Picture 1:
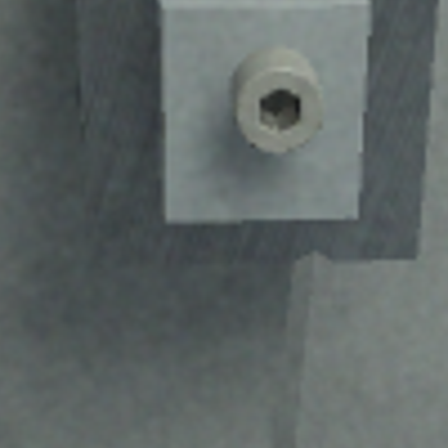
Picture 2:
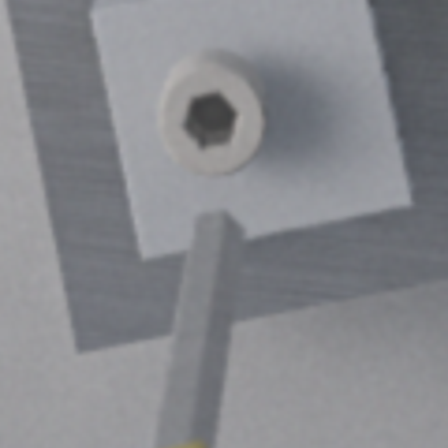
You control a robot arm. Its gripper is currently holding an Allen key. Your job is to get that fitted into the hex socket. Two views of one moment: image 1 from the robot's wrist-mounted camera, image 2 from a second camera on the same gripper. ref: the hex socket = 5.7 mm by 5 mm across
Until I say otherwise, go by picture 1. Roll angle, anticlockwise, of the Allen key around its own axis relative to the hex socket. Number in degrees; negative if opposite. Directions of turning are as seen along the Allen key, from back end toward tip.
1
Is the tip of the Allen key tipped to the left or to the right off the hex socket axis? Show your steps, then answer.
Tip at (314, 272)
30 mm back along its center line: (301, 403)
If it were straight, that would be at (355, 427)
The difference has a component of 45.7 px to the left
At about 10.96 px/mm, that's 45.7 / 10.96 = 4.2 mm
Its back end leans asin(4.2 / 30) = 8° that way, so its tip points to the right
Answer: right
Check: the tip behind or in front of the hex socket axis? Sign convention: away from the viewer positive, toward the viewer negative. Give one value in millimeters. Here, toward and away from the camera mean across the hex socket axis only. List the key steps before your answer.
Picture 1: tip at (314, 272), hex socket at (279, 112)
Picture 2: tip at (218, 234), hex socket at (212, 121)
Let g be the gap along the axis, d the offset away from picture 1's camera, and s the offset to the right in picture 1
s ≈ -0.9 mm
In picture 1 it looks 16.5 mm out along the axis: 0.41 g + 0.91 d = 16.5
In picture 2 it looks 8.7 mm out along the axis: 0.25 g - 0.6 d - 0.76 s = 8.7
Solving: g = 36.3 mm, d = 1.8 mm
Answer: 1.8
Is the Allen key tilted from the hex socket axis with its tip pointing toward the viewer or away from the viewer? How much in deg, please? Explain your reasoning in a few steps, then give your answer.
If it were straight, the Allen key would be seen about 29° from end-on
It's seen about 23° from end-on
Its back end leans 29 - 23 = 6° toward the viewer, so its tip points away from the viewer
Answer: 6° away
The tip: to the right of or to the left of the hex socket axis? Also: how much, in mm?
0.9 mm left
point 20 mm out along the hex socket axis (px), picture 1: (299, 185)
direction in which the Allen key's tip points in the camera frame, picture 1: [0.04, -0.54, 0.84]
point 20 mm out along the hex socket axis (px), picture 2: (202, 179)
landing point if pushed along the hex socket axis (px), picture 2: (233, 120)
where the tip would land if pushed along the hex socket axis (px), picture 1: (276, 129)
